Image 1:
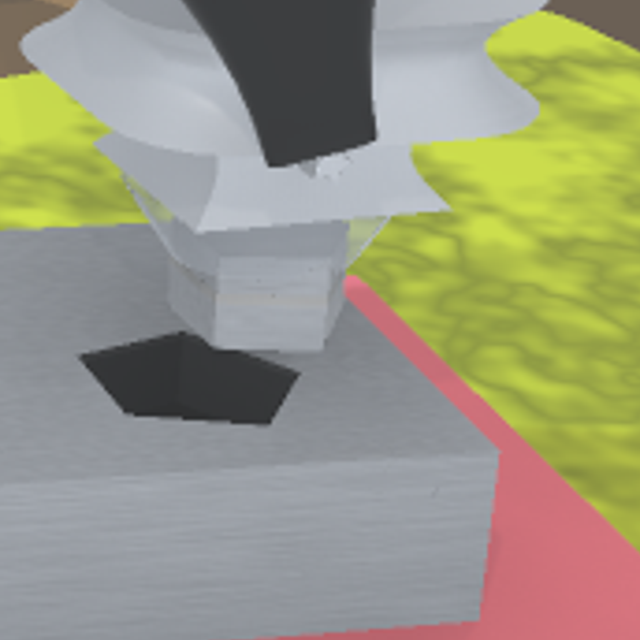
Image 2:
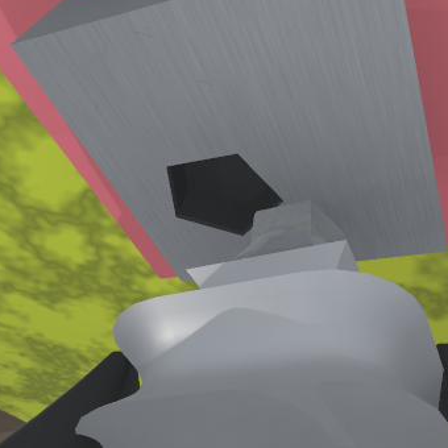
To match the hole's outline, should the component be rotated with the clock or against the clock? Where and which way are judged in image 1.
with

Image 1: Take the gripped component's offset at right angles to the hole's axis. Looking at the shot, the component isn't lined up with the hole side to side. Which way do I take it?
Left

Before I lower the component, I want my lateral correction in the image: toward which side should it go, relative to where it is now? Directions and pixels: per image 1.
The left.

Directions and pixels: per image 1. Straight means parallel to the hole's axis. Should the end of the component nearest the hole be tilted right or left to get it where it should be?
left

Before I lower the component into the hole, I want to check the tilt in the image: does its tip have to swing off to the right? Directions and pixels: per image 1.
No

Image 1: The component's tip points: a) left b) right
b

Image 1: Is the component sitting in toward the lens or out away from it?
out
